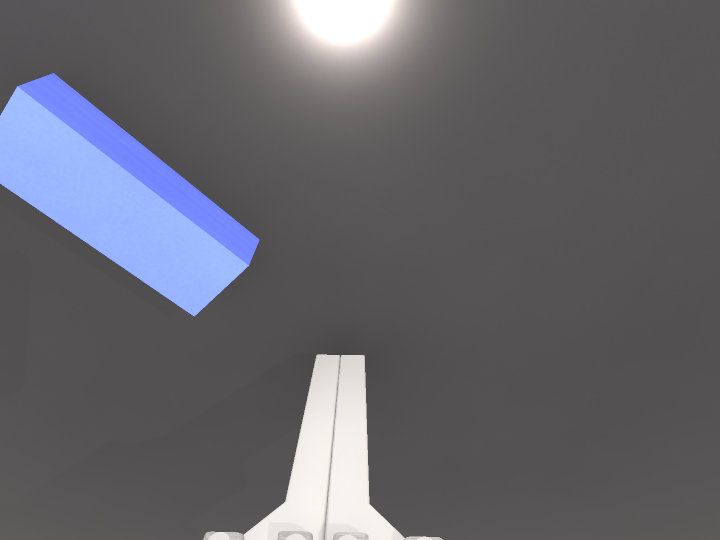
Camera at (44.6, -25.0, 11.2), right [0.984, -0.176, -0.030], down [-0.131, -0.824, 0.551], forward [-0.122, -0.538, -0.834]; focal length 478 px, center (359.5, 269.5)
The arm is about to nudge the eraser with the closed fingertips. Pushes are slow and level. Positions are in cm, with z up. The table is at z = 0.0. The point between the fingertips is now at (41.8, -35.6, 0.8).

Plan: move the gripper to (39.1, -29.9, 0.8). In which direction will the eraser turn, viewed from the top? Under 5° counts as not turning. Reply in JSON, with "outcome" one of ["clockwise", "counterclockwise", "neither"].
{"outcome": "counterclockwise"}
